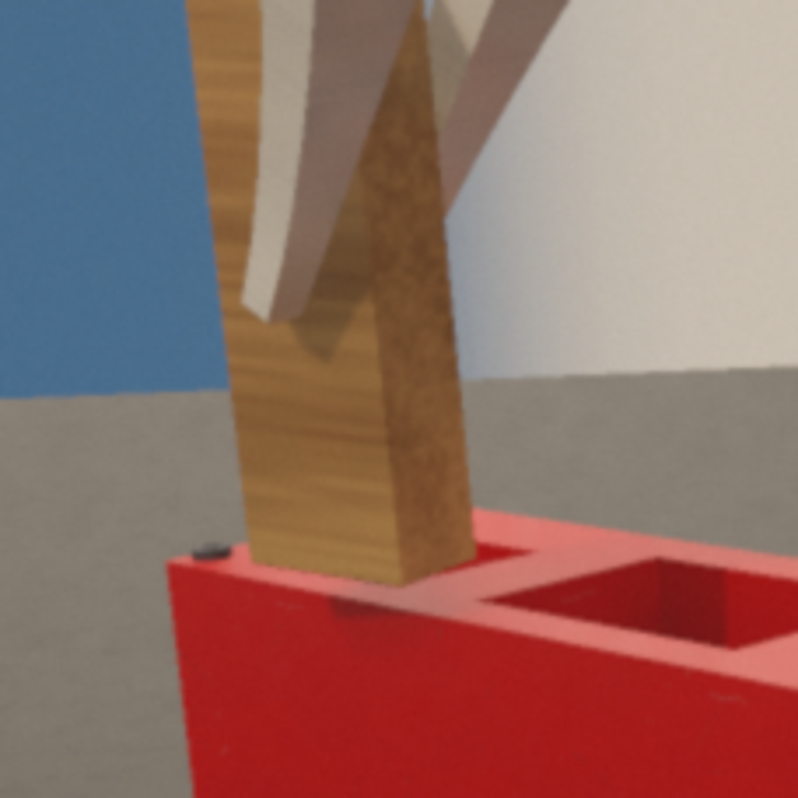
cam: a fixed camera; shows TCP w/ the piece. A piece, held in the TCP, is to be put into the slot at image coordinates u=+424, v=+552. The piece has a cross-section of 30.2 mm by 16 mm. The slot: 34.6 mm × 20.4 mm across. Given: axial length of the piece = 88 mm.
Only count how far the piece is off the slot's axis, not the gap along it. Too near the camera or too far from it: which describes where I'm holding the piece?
Too near the camera.
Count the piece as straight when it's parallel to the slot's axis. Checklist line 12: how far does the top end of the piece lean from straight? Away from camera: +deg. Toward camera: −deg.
-5°
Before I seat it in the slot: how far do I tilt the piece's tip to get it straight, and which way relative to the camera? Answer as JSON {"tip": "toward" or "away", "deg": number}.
{"tip": "toward", "deg": 5}
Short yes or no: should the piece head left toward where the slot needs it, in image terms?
No
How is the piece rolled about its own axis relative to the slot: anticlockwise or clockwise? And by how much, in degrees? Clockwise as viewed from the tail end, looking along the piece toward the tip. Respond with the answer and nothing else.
13 deg anticlockwise
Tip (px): (363, 562)
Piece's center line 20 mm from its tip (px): (349, 430)
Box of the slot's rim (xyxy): [310, 530, 540, 576]
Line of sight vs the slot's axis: 79 deg
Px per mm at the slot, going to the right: 6.3
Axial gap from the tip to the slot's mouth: 6.3 mm
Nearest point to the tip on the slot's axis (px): (420, 514)
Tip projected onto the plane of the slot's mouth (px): (367, 603)
